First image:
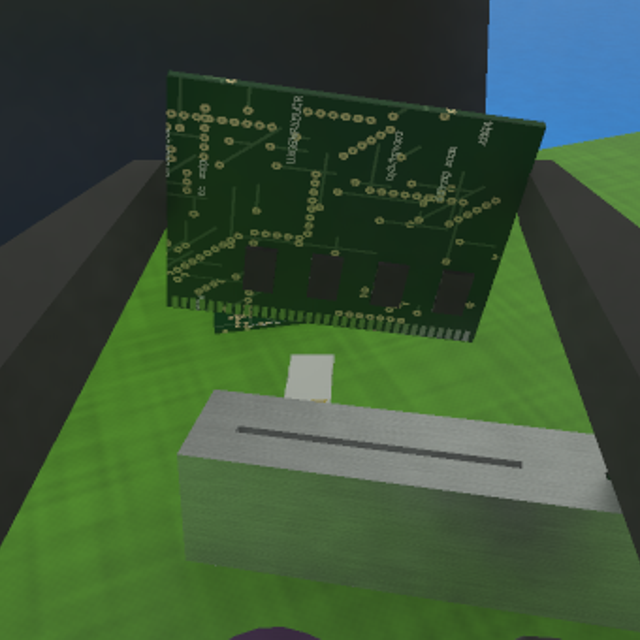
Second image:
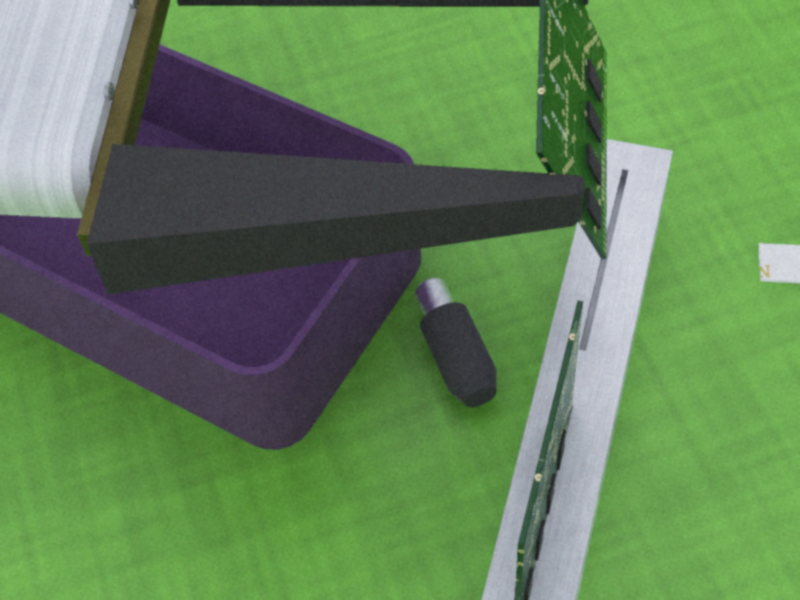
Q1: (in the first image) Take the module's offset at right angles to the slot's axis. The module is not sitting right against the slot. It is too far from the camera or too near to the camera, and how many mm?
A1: Too near to the camera, by 2 mm.
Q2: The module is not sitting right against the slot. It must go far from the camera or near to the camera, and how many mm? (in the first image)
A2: Far from the camera, by 2 mm.
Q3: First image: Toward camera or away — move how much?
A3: 2 mm away from the camera.
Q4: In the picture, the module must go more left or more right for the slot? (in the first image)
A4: More right
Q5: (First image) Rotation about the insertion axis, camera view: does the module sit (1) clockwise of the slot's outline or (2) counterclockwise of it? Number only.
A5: 2
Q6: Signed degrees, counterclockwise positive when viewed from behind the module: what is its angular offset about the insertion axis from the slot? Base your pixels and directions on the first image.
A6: +10
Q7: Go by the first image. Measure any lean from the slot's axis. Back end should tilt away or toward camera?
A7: away
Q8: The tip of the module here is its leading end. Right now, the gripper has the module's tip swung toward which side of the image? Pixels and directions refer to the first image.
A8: Left
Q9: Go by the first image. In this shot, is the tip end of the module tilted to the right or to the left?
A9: It's tilted to the left.
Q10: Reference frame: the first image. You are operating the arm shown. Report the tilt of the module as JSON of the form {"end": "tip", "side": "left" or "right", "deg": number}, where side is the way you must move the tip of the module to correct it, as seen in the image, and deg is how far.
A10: {"end": "tip", "side": "right", "deg": 8}
